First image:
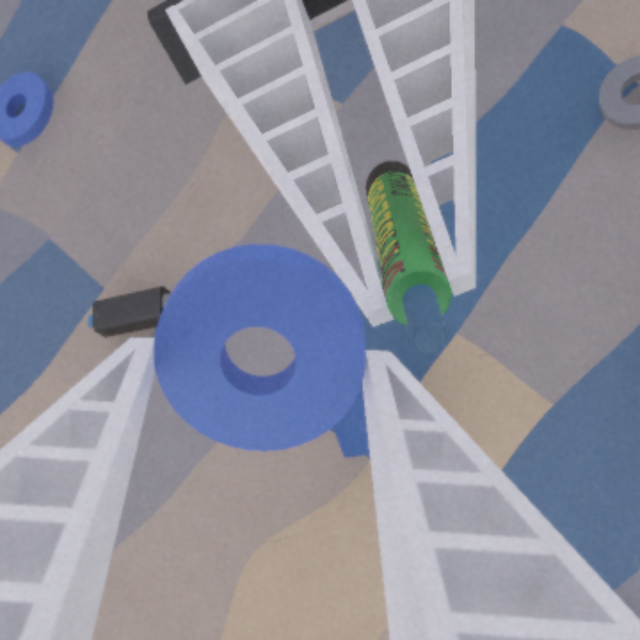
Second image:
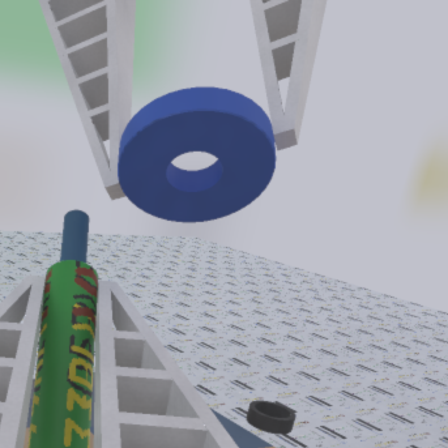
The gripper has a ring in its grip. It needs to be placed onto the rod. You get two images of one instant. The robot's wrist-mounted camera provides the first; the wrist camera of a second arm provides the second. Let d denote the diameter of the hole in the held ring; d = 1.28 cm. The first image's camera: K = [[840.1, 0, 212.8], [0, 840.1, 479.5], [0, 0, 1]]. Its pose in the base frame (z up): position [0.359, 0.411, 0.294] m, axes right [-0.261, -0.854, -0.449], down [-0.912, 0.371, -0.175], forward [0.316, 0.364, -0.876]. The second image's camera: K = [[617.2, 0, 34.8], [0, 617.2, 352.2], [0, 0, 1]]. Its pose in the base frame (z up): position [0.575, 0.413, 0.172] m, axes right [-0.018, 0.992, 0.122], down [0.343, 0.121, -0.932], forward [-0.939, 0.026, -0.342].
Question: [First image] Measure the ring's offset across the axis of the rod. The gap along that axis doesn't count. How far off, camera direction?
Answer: 4.6 mm too close to the camera.
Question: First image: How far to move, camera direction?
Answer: 4.6 mm away from the camera.
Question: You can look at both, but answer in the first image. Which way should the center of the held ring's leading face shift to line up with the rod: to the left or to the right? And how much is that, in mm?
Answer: Right, 29.1 mm
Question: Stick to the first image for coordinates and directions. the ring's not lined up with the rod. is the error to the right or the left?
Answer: to the left
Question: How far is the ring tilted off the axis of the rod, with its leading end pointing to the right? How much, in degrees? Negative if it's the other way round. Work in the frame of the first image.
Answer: 2.2
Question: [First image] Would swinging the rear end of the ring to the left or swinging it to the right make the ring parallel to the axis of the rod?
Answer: Right
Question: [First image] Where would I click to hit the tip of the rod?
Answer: (429, 339)
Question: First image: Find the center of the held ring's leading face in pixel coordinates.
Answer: (261, 343)
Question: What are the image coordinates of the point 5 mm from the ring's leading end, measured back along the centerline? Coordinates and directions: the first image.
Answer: (258, 356)
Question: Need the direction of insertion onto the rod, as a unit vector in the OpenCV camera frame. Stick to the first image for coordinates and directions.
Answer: [0.10, -0.58, 0.81]
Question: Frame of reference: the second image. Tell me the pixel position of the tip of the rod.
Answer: (76, 217)
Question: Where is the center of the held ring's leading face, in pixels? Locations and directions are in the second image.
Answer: (194, 172)
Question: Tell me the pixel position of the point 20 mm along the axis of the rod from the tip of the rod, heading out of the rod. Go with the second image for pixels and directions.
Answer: (81, 159)
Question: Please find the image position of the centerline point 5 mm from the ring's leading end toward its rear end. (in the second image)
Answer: (194, 157)
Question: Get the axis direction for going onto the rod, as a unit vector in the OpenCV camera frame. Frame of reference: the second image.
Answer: [-0.09, 0.87, -0.49]
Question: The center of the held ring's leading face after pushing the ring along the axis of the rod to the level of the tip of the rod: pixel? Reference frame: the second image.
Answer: (194, 186)
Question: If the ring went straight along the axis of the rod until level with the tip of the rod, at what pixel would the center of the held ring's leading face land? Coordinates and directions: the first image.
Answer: (262, 332)
